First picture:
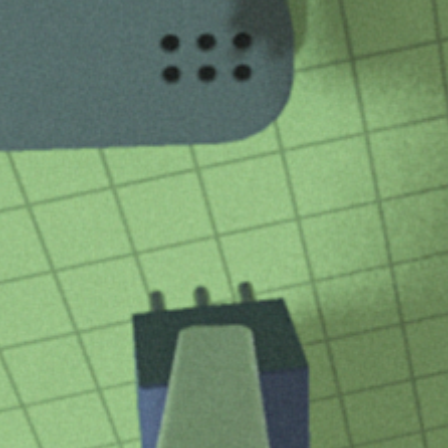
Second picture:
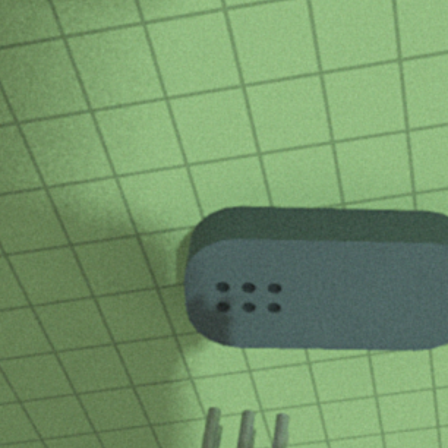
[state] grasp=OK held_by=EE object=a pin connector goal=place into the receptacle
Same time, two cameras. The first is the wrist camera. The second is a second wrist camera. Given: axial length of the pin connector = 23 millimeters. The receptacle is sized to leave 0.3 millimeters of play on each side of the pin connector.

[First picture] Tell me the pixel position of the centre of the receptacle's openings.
[207, 58]

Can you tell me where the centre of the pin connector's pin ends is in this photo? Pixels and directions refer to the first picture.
[201, 313]

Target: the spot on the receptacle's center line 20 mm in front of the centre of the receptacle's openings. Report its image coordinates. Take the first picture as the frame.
[210, 133]

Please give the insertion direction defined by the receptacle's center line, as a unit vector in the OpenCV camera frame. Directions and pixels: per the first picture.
[-0.12, -0.48, 0.87]

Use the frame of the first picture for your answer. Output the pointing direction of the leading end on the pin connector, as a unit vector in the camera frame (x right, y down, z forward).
[-0.21, -0.27, 0.94]

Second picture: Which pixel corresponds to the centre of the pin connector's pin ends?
[249, 421]

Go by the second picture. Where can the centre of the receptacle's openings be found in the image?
[248, 298]

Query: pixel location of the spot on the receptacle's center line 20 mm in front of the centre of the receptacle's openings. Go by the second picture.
[244, 370]

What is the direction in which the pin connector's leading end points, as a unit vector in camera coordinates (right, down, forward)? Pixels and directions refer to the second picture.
[0.08, -0.78, 0.62]

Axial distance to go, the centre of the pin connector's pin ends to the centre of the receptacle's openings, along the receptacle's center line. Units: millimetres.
41.6 mm

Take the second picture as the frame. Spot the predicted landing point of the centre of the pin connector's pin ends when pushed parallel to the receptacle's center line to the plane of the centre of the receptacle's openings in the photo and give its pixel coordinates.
[257, 255]

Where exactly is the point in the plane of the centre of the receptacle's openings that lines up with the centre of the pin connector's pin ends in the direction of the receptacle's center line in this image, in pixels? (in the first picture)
[196, 123]

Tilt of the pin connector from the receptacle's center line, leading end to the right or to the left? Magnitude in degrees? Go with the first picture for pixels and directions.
left, 5.5°

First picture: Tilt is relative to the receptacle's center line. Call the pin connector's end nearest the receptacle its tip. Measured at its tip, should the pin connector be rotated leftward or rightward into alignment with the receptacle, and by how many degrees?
Rightward, 5.5°

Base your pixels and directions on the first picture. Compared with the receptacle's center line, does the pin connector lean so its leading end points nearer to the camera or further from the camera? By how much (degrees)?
further, 12.3°

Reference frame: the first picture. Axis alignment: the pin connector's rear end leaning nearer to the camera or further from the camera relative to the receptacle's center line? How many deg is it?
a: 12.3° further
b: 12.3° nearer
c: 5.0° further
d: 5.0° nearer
b

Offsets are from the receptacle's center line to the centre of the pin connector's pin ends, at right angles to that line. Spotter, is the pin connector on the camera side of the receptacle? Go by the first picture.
No

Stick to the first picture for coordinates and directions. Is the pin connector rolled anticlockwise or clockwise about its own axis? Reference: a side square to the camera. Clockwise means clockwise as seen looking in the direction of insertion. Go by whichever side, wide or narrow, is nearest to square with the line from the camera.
clockwise

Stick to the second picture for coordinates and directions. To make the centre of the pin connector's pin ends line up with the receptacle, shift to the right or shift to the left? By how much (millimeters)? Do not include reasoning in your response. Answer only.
left, 1.3 mm

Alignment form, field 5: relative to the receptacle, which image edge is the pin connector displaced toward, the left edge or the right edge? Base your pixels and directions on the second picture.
Right edge

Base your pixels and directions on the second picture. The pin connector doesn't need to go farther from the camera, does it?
Yes, it does.

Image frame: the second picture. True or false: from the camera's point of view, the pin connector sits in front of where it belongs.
True
